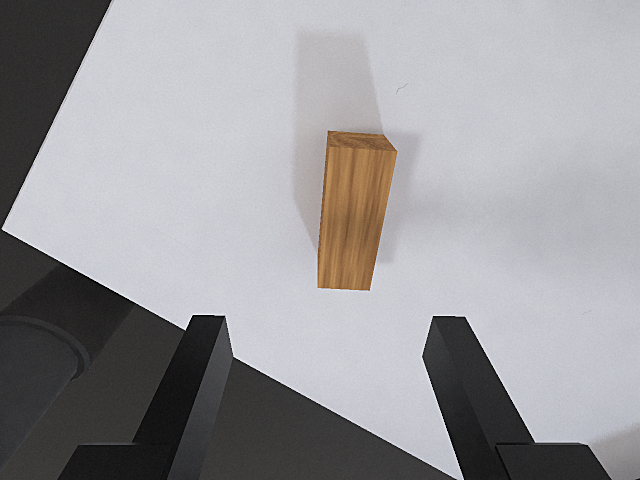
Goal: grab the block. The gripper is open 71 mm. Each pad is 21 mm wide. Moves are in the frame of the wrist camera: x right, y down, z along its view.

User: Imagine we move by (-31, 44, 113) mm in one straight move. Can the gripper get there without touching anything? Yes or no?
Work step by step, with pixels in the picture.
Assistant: Path of the gripper's tip: (328, 336) to (281, 349)
Height above the table: 129 mm to 55 mm
Nothing is in the way.
Answer: Yes
